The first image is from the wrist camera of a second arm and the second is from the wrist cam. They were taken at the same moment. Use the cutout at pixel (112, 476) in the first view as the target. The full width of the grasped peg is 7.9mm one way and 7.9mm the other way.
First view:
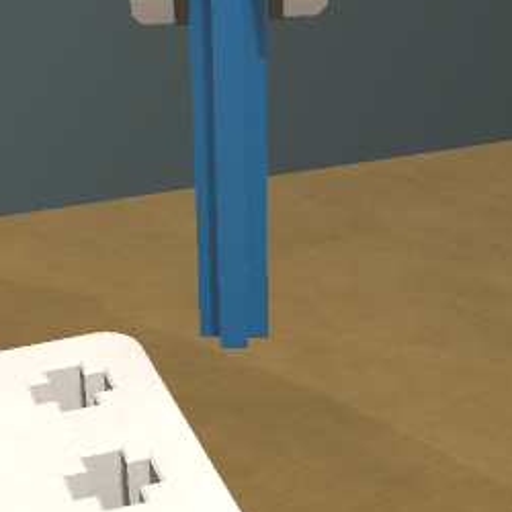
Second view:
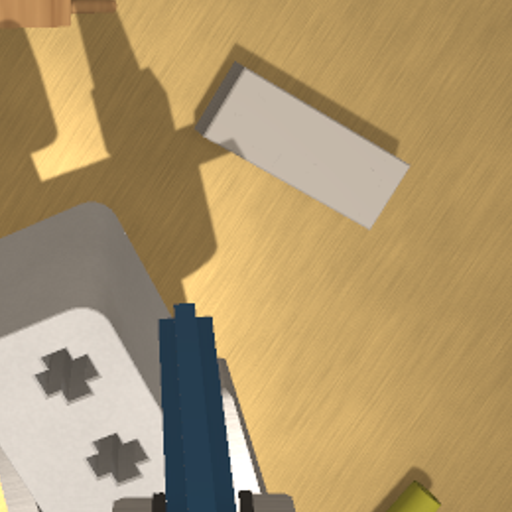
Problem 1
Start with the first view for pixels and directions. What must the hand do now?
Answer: Roll the grasped peg 22° counterclockwise, as seen from its back end. Move the grasped peg 14.1 mm left and 24.3 mm toward the camera. Then slide it straight in.
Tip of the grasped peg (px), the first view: (234, 332)
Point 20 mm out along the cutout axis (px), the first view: (98, 304)
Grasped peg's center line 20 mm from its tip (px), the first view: (230, 177)
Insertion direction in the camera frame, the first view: [0.11, 0.93, 0.36]
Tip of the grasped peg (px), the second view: (185, 325)
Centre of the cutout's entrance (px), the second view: (116, 459)
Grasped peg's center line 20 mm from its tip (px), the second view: (192, 410)
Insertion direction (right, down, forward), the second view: [0.04, -0.38, 0.92]
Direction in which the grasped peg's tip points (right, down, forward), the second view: [0.03, -0.38, 0.93]
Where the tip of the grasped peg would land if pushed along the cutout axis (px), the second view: (185, 318)
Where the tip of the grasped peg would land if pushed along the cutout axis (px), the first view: (234, 344)
